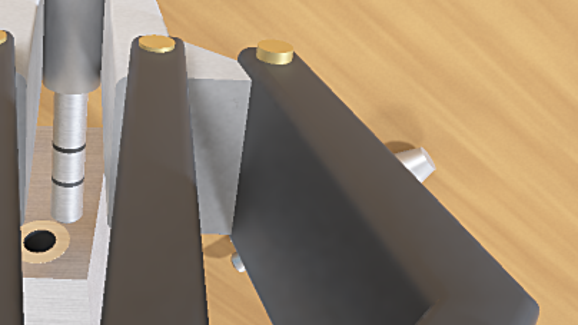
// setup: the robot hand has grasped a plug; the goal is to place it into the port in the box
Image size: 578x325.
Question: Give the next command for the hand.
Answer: Tilt the plug's tail end 6° left and 8° towards the camera, pivoting on its leading end. Shift the plug 6 mm left and 1 mm away from the camera. Then push it straight in.
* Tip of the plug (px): (66, 217)
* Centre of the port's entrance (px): (39, 241)
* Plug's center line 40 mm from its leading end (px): (73, 32)
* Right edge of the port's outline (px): (56, 239)
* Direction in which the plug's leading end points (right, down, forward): [-0.06, 0.92, 0.39]
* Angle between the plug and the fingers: 90°
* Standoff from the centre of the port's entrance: 7 mm
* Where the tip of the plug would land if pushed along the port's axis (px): (68, 241)
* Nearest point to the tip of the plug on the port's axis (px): (37, 217)
